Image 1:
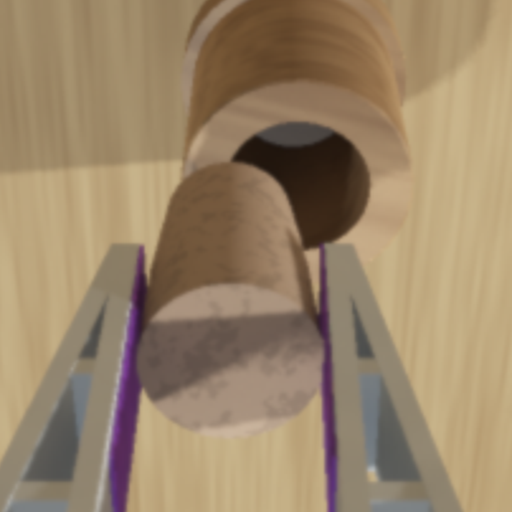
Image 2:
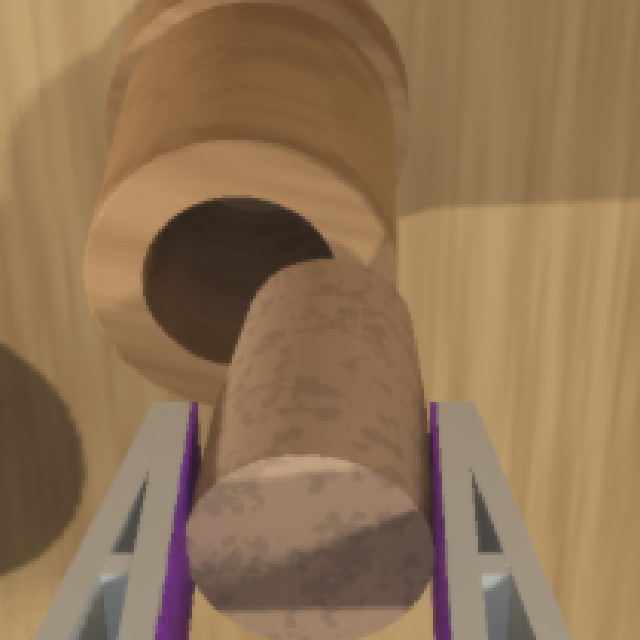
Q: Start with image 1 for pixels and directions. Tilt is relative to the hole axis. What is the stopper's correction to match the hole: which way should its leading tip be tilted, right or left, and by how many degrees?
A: Right, 2 degrees
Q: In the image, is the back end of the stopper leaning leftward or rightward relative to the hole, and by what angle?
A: Rightward, 2°
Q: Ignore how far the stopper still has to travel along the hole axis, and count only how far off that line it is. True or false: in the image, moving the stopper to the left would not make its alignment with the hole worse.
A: False
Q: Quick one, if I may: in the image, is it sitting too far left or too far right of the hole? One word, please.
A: left
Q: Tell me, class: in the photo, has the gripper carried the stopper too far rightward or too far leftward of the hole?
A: It has carried it too far leftward.
